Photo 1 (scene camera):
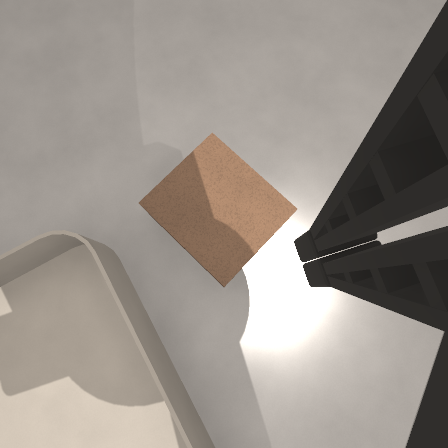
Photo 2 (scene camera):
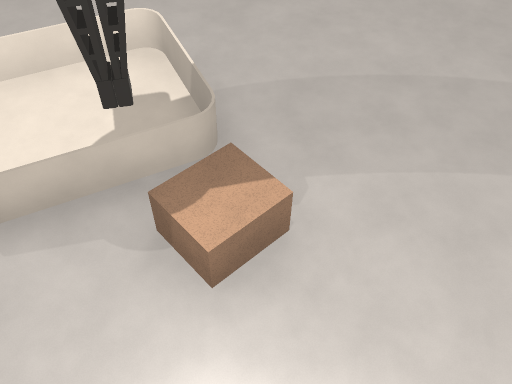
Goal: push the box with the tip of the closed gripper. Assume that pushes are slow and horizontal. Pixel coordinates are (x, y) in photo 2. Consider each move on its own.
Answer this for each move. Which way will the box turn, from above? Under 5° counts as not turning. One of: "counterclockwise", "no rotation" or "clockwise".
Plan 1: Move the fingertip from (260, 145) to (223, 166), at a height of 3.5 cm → counterclockwise
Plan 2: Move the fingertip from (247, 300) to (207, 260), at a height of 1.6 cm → clockwise
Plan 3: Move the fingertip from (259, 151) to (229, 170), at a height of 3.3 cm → counterclockwise
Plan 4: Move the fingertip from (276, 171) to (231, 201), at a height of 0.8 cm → counterclockwise
